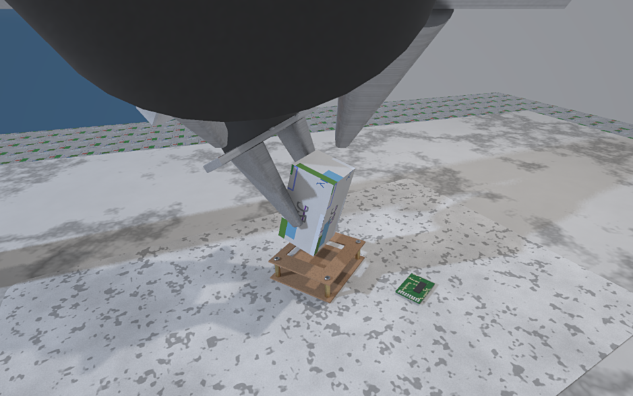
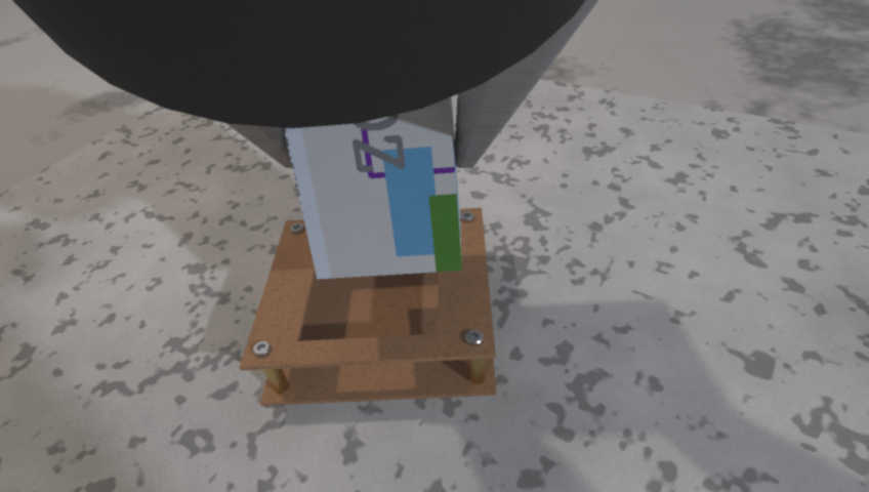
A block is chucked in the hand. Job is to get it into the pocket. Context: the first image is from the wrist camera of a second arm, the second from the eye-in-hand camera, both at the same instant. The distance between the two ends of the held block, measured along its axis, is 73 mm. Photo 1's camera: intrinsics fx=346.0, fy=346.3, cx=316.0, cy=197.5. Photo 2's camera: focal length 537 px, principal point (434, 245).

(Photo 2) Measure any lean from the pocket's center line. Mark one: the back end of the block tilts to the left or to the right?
right
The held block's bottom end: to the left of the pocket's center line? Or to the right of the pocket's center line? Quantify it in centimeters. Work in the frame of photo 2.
Right, 0.9 cm
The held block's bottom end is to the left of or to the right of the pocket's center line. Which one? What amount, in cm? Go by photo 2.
Right, 0.9 cm
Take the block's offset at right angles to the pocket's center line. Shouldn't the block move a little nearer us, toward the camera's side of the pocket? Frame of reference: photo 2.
No
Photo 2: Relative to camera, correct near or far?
Far
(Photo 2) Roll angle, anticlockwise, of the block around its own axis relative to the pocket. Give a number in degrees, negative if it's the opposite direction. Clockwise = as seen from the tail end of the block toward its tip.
0.0
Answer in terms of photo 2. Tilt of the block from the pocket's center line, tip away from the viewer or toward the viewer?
Toward
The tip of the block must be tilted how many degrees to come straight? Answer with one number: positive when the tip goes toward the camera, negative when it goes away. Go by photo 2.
-14.5°
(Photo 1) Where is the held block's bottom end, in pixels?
(306, 235)
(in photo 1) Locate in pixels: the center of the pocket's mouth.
(316, 249)
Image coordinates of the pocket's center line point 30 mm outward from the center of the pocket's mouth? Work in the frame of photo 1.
(315, 222)
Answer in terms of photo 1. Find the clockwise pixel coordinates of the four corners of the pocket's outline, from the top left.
(285, 254), (309, 233), (345, 244), (324, 268)
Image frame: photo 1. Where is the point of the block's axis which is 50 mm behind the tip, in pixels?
(318, 190)
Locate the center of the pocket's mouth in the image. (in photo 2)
(373, 284)
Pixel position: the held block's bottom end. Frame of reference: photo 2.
(395, 240)
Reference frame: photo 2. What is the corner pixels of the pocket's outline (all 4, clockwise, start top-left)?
(319, 244), (438, 237), (438, 333), (296, 341)
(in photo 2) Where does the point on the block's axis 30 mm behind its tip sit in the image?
(381, 138)
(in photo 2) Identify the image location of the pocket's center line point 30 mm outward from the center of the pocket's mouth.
(355, 211)
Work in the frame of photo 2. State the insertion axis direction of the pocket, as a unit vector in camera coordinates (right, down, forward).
[0.09, 0.73, 0.68]
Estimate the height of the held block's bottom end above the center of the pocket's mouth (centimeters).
2.1 cm
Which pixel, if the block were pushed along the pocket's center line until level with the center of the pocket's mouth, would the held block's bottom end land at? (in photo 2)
(405, 290)
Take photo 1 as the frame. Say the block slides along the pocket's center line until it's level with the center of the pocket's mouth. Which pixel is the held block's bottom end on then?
(307, 254)
